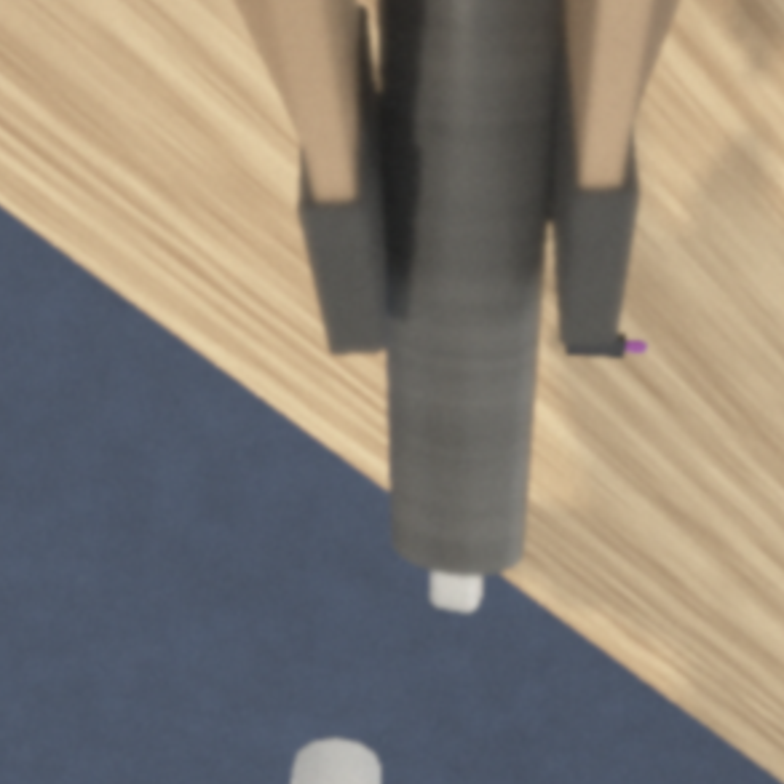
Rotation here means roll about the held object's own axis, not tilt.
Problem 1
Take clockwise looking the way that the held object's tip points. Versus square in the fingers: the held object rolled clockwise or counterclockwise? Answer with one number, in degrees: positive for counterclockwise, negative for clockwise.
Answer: -16

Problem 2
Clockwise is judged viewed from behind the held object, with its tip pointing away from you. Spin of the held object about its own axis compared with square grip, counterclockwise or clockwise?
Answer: Clockwise
